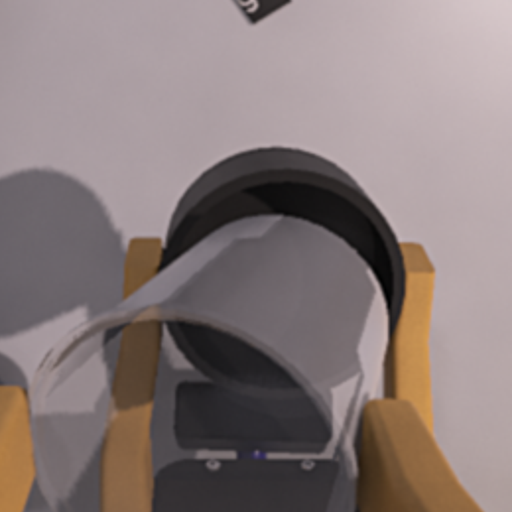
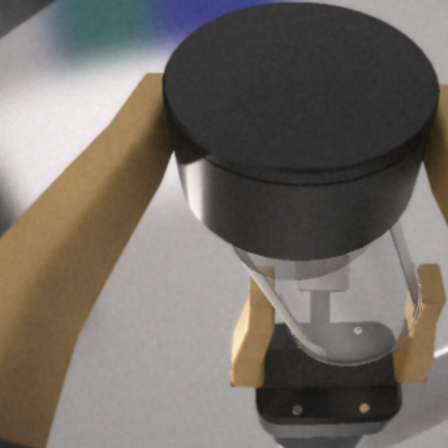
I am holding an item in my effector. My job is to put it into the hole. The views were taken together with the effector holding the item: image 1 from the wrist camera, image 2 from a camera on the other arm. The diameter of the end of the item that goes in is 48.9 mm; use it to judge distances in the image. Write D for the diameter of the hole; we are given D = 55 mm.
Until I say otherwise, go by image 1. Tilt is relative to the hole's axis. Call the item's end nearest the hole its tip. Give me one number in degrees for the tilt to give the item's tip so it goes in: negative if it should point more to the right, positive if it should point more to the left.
+18°
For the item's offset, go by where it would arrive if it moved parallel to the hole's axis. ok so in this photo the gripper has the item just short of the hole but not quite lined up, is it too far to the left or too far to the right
too far to the left
